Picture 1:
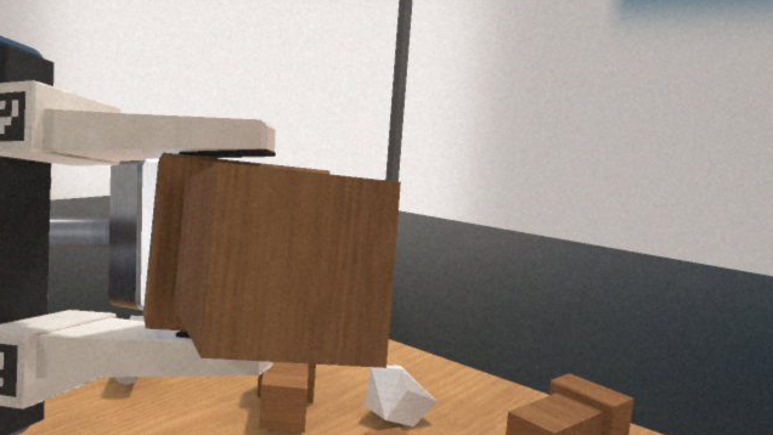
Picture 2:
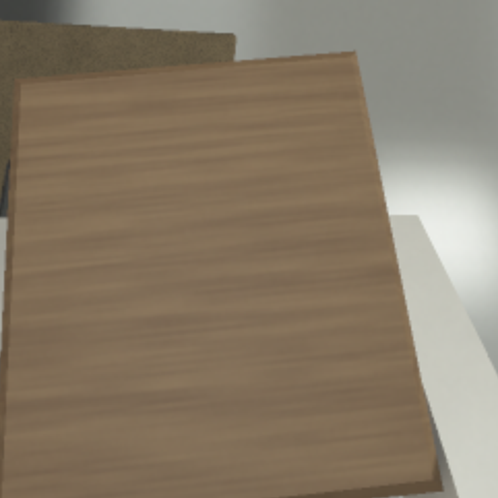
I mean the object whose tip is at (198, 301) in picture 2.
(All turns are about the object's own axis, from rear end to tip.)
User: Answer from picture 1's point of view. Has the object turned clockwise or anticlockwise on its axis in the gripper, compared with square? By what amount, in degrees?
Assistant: Clockwise, 4.5 deg

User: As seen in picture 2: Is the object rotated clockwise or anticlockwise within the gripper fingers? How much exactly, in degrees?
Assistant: Anticlockwise, 4.5 deg

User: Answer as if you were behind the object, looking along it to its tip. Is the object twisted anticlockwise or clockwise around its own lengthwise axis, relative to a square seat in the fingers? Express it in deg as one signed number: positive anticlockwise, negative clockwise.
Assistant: +4.5
